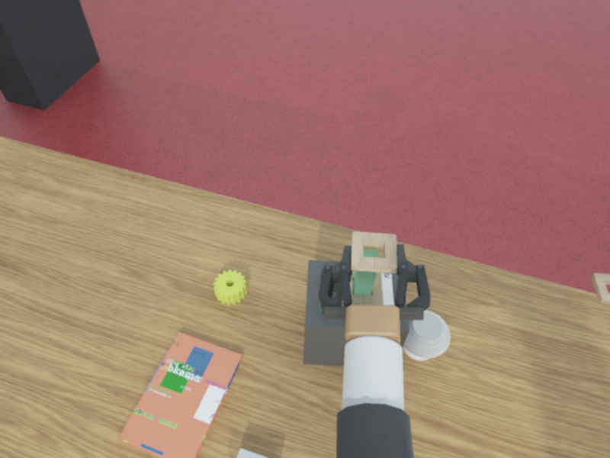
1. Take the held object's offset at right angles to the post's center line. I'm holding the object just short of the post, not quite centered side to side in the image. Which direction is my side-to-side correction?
Leftward.

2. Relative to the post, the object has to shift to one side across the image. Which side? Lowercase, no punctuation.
left

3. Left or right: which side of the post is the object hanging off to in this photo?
right

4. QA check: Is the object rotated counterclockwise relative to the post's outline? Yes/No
No

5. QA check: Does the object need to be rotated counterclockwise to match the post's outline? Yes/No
Yes

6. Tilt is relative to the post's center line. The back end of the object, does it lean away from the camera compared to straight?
Yes
